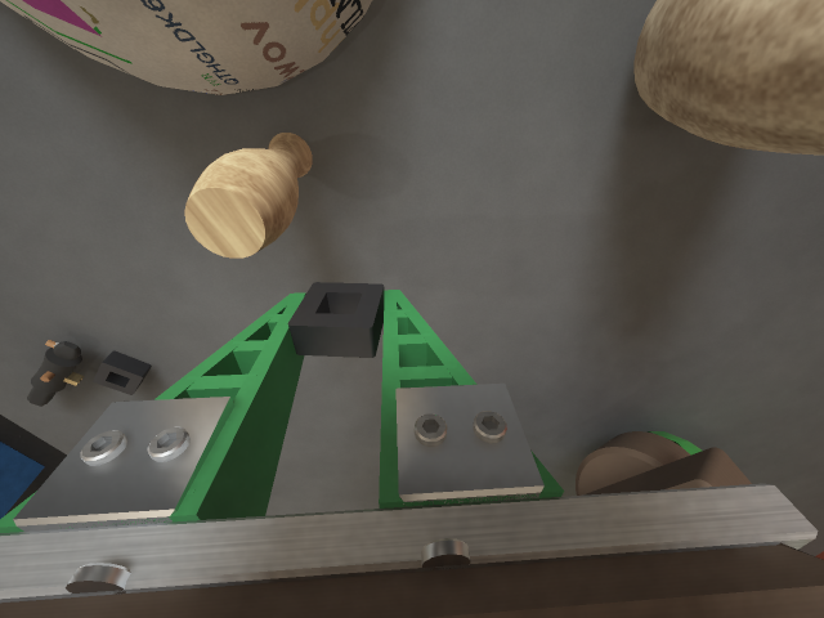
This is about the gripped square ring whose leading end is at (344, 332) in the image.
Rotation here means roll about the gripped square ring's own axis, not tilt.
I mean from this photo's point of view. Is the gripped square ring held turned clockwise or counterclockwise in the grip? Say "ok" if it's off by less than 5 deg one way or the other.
clockwise

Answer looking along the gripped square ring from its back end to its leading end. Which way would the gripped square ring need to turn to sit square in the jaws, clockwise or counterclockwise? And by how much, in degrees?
counterclockwise, 8 deg
